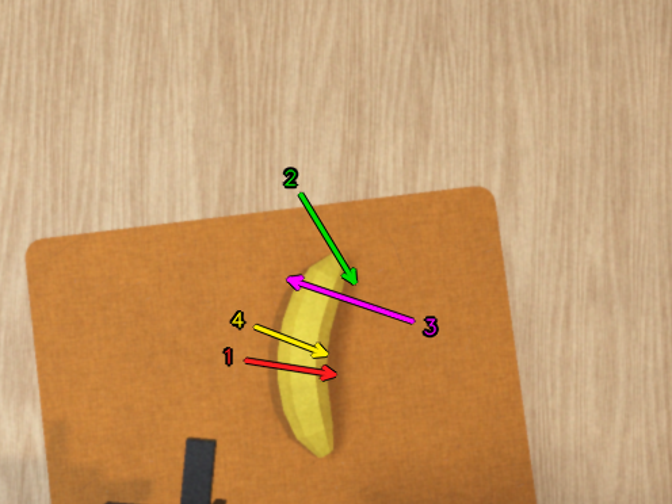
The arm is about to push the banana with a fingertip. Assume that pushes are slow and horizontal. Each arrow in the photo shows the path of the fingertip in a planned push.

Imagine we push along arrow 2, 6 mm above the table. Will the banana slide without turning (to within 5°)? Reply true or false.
false
